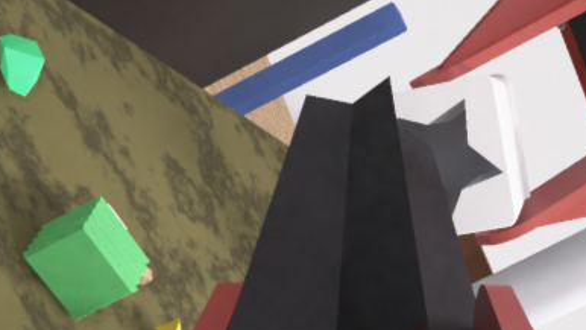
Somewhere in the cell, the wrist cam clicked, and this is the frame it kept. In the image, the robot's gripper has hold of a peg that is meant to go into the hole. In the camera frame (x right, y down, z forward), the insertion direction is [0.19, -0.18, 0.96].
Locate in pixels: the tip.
(361, 141)
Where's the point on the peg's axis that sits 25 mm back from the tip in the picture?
(360, 171)
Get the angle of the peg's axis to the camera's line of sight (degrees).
13
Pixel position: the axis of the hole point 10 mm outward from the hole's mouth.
(427, 166)
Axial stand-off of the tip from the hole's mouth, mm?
Can't tell exactly from nearly end-on: roughly 0 to 21 mm. A side view would settle it.
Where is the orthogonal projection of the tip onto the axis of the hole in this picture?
(425, 166)
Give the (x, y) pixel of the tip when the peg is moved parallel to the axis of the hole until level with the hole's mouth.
(373, 139)
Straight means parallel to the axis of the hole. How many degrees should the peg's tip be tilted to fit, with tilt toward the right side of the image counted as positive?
12°
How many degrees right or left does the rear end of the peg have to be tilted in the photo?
12° left.
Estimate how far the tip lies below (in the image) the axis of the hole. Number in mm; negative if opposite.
-5
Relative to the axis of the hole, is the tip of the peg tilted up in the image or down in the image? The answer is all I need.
up
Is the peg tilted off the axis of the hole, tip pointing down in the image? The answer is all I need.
no
